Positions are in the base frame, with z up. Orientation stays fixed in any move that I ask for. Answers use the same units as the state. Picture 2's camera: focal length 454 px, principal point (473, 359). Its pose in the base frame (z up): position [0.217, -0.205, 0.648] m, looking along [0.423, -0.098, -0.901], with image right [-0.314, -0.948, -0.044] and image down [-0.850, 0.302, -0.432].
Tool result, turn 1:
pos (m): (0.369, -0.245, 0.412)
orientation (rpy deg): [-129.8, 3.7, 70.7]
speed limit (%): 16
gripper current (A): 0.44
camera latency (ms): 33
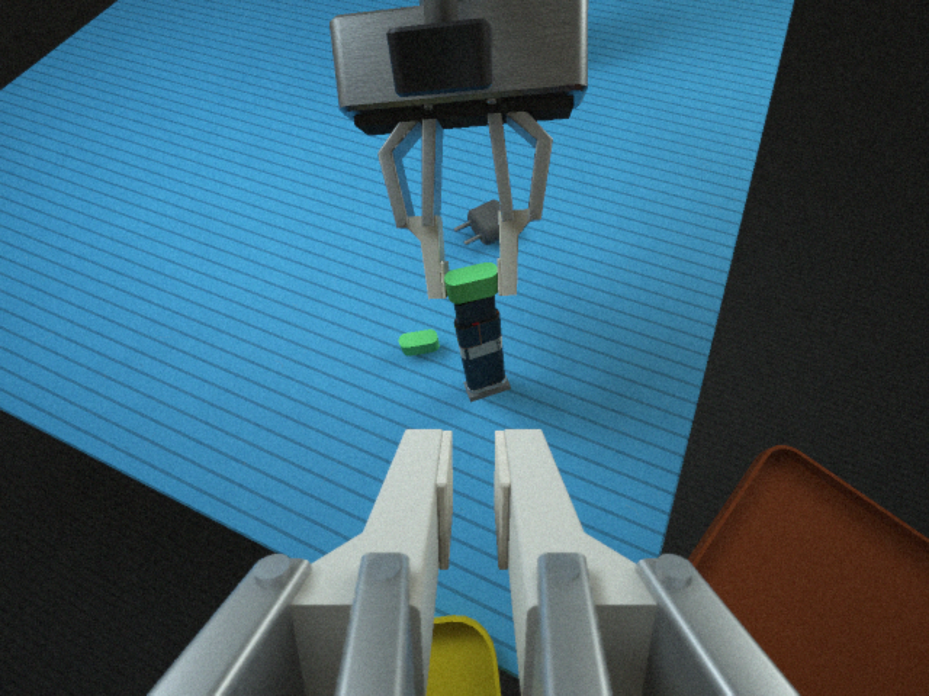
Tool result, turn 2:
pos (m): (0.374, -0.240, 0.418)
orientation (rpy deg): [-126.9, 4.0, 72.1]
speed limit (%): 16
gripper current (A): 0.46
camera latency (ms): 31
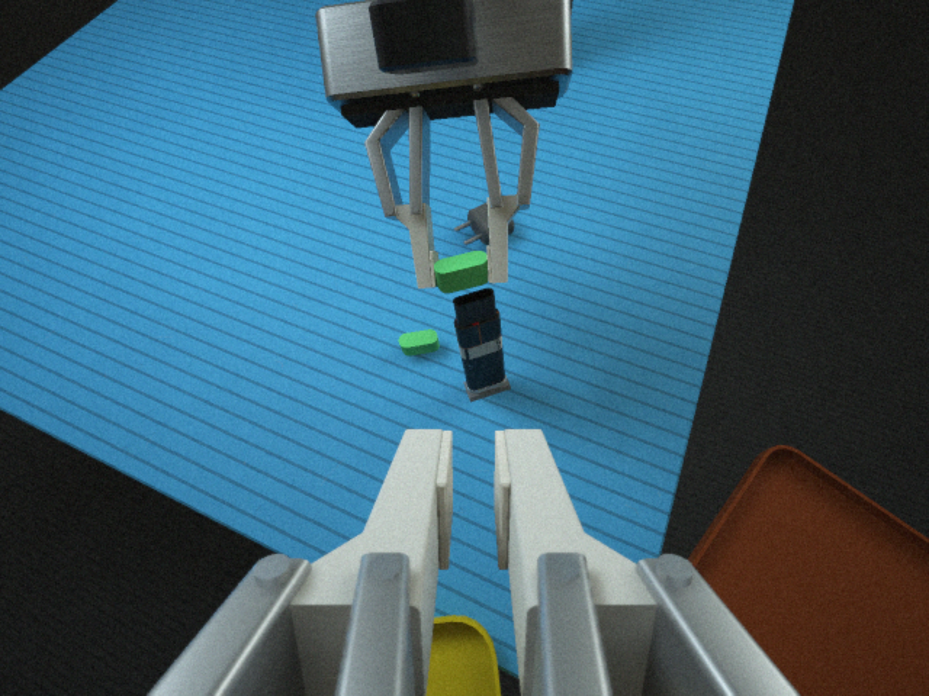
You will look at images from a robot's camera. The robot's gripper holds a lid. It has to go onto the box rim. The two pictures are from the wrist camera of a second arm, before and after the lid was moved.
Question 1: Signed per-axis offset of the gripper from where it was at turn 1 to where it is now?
(0.005, 0.005, 0.006)
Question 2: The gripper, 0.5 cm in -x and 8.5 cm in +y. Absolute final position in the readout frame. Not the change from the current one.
(0.369, -0.155, 0.418)
